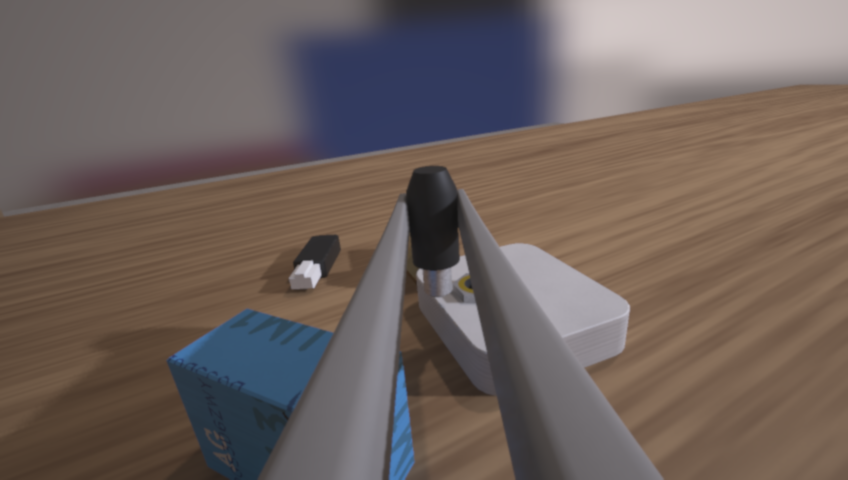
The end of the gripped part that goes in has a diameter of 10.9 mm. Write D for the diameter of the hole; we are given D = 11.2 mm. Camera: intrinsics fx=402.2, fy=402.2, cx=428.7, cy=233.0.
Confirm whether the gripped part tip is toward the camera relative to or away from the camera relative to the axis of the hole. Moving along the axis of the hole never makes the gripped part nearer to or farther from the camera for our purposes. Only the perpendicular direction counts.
toward

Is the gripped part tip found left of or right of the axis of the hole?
left

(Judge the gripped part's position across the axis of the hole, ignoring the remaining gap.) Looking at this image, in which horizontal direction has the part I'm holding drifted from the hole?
To the left.

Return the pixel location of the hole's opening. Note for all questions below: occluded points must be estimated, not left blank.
(478, 283)

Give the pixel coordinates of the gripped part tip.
(438, 292)

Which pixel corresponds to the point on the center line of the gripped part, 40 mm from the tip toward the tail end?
(431, 192)

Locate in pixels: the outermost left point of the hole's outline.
(464, 283)

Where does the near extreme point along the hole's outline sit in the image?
(479, 290)

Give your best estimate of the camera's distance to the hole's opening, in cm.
16.6 cm

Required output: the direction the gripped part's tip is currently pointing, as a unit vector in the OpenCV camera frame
[0.07, 0.92, 0.38]

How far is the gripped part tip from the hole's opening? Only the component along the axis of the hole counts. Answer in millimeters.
2.1 mm

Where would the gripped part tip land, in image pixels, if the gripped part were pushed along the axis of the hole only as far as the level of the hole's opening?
(438, 297)
